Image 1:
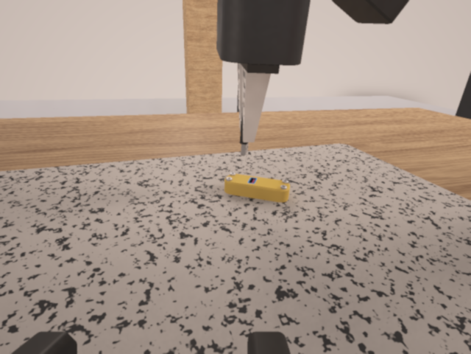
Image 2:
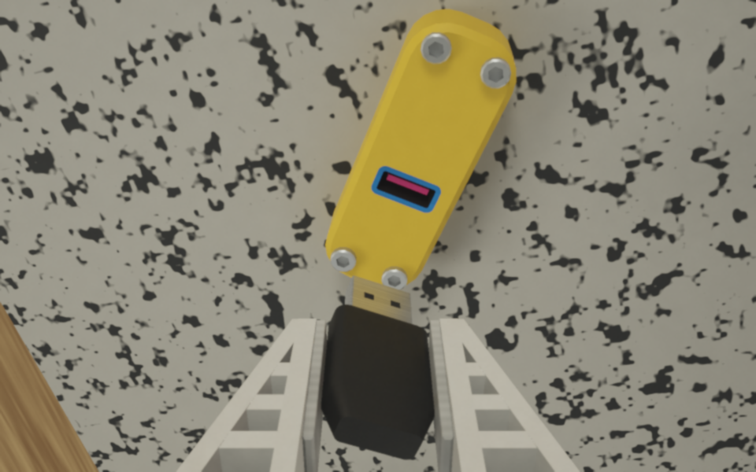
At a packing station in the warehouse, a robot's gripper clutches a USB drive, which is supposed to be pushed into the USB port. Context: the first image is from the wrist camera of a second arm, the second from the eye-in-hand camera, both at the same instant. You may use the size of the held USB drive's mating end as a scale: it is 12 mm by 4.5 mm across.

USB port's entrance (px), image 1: (252, 180)
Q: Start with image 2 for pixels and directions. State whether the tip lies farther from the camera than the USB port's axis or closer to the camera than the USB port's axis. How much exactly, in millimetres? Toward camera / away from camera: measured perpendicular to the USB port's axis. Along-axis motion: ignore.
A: Farther, 9.3 mm
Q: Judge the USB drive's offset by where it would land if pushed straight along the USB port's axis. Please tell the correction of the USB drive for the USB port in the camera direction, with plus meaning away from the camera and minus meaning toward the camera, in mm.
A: -9.3 mm
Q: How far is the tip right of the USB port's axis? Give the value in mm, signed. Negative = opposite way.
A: -3.1
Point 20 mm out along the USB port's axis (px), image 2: (401, 234)
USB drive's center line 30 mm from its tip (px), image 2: (378, 397)
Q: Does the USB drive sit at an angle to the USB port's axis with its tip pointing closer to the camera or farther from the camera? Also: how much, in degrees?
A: Farther, 1 degree
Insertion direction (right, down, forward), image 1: [-0.03, 0.91, 0.41]
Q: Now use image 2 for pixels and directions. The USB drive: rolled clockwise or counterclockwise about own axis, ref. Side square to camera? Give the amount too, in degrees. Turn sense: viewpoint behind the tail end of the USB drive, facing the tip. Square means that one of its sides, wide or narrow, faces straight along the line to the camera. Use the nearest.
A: Clockwise, 21 degrees
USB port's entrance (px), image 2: (406, 189)
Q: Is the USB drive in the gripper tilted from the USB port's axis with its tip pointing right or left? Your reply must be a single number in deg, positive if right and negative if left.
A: -5
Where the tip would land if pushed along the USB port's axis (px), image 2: (387, 224)
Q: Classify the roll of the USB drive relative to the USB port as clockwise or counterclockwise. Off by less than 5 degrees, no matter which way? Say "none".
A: none
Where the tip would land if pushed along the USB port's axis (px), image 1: (243, 178)
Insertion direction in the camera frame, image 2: [0.08, -0.50, 0.86]
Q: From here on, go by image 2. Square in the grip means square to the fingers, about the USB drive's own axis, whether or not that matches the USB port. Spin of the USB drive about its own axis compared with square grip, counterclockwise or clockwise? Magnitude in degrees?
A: Clockwise, 21 degrees
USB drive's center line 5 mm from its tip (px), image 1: (244, 148)
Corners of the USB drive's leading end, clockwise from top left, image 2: (352, 274), (410, 292), (402, 310), (345, 292)
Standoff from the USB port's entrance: 27.5 mm
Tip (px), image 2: (378, 292)
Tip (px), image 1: (244, 153)
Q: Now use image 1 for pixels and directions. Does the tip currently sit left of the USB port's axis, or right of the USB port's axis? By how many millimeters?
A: Left, 9.4 mm
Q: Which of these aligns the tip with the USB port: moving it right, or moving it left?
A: Right
